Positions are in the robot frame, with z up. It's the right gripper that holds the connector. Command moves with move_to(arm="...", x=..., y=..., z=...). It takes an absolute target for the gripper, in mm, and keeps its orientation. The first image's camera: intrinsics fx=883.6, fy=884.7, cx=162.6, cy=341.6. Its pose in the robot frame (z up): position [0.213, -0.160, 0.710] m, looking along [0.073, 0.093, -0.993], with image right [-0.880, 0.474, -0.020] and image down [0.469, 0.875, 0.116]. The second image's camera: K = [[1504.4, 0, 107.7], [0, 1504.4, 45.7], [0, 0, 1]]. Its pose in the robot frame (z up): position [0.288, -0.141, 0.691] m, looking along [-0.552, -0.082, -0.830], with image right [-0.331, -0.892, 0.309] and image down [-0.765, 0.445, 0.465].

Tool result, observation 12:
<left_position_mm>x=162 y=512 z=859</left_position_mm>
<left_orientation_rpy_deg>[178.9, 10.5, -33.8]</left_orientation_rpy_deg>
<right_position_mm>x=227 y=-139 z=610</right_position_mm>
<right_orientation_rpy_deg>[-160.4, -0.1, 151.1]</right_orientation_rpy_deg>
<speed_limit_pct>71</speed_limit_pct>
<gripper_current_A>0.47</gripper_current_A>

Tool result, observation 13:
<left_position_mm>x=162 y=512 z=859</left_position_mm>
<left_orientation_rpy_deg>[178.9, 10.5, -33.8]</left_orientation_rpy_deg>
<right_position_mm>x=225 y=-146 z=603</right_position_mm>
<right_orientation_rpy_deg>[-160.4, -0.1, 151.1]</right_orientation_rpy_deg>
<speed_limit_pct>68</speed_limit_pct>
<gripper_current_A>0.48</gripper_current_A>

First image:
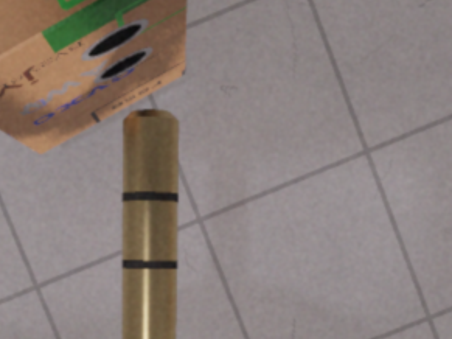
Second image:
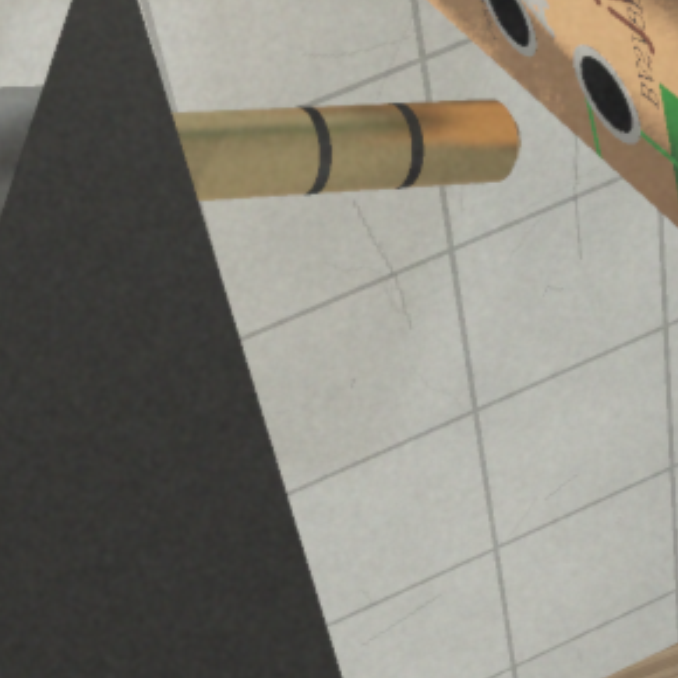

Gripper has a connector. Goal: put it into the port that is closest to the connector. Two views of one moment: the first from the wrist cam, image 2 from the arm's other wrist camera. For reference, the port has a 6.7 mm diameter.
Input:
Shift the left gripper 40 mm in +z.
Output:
move_to(arm="left", x=162, y=512, z=899)

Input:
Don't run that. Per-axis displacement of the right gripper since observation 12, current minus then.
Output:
x=-2 y=-7 z=-7

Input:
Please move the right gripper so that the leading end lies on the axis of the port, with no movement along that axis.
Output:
move_to(arm="right", x=225, y=-146, z=604)
